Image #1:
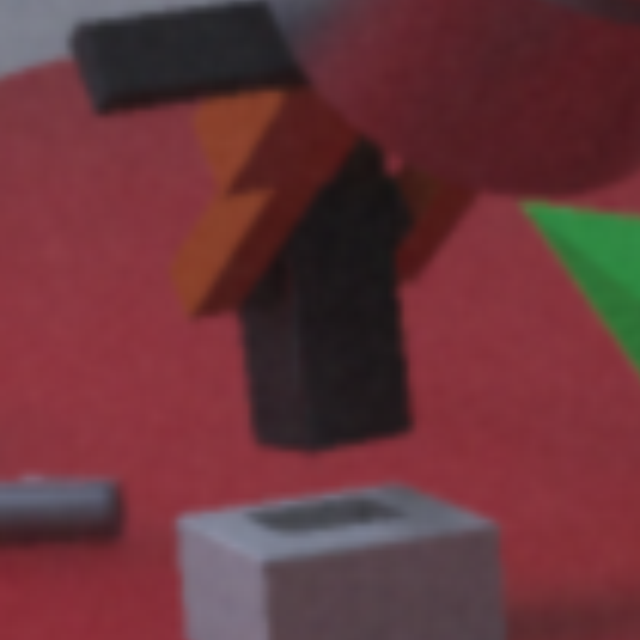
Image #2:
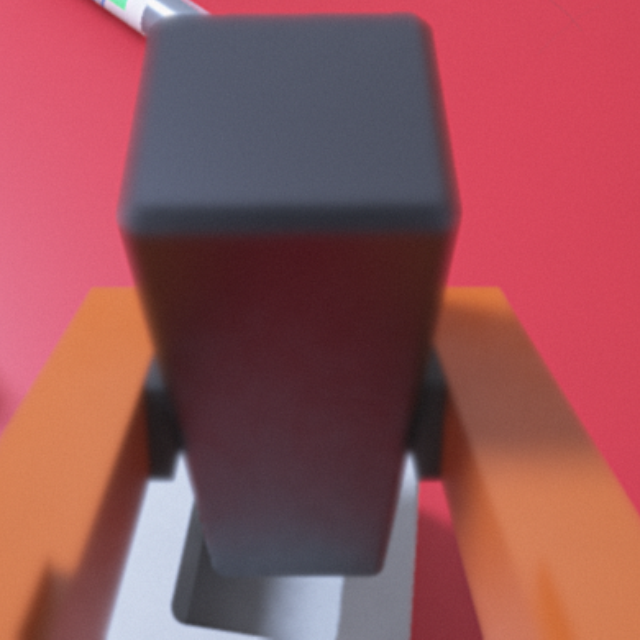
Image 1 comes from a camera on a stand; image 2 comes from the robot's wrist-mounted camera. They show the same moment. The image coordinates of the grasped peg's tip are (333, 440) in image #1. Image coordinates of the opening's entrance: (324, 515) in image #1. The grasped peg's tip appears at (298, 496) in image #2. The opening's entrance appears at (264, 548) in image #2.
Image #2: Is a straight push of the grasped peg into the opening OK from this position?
Not yet. Swing the grasped peg's upper end 4 degrees toward the camera, pivoting on its bottom. Turn it 8 degrees clockwise, as seen from its upper end. Move the grasped peg 4.7 mm left and 3.2 mm toward the camera. Then push it straight in.
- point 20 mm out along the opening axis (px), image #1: (316, 396)
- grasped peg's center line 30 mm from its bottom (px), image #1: (313, 260)
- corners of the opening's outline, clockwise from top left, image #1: (239, 514), (362, 495), (411, 516), (284, 535)
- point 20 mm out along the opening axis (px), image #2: (260, 501)
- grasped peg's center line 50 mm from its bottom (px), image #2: (292, 256)
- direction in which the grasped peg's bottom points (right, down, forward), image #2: [0.01, 0.62, 0.78]
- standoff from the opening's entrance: 11.3 mm
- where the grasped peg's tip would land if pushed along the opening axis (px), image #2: (298, 523)
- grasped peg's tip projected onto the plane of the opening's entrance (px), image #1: (338, 507)
